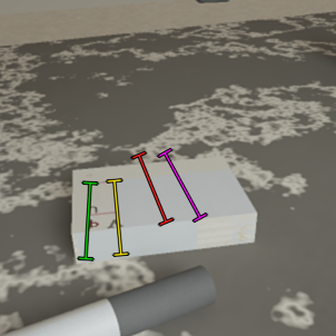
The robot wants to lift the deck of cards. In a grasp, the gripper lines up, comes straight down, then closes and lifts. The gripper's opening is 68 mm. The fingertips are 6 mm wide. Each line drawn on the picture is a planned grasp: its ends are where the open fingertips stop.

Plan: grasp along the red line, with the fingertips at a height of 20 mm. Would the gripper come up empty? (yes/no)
yes
